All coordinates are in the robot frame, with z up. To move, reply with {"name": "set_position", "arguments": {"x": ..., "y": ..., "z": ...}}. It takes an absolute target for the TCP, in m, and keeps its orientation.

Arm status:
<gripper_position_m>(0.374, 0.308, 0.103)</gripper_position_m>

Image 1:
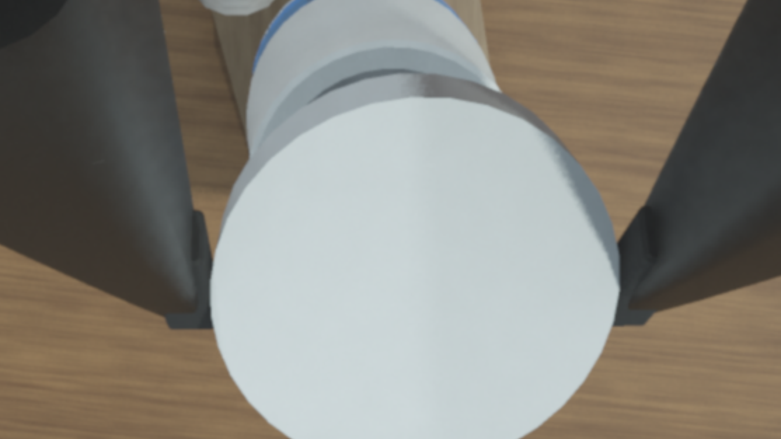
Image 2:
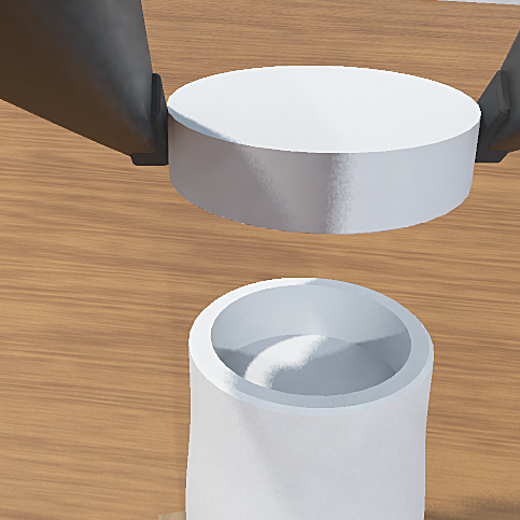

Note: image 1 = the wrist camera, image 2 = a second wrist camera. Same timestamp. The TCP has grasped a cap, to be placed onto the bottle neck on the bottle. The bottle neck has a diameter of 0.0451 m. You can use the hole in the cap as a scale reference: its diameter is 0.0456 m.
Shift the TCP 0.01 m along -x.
{"name": "set_position", "arguments": {"x": 0.364, "y": 0.308, "z": 0.103}}
